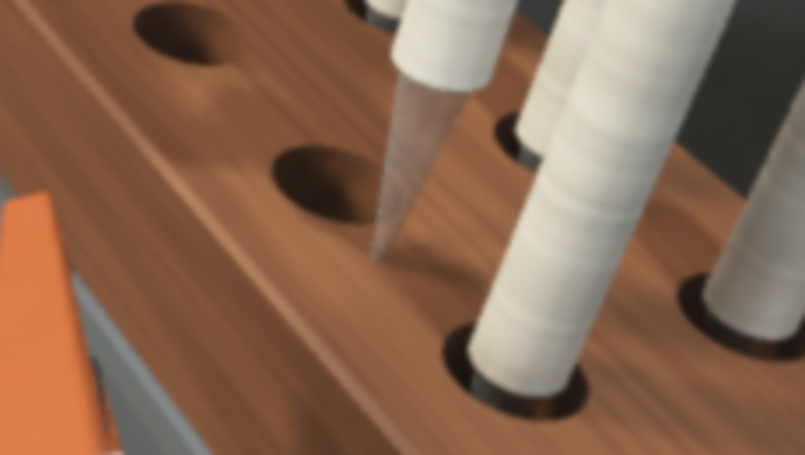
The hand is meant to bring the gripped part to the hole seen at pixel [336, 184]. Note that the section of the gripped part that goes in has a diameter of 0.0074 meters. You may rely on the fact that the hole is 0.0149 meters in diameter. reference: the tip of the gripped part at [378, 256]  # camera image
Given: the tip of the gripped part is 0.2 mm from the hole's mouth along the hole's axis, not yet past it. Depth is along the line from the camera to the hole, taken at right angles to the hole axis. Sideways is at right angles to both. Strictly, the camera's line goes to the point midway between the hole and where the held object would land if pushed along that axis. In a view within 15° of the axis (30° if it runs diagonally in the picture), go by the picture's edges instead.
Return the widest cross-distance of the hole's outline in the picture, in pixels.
135

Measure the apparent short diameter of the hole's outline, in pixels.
72

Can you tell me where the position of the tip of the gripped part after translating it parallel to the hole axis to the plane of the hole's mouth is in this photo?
[378, 258]

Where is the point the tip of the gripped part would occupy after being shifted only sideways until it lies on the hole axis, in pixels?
[336, 182]

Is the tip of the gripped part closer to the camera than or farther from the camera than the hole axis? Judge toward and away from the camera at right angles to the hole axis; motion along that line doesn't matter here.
Closer

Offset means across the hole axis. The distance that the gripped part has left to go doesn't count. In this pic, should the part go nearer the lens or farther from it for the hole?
Farther

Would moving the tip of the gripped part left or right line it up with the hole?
Left

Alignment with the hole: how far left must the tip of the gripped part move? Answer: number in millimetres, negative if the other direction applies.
7
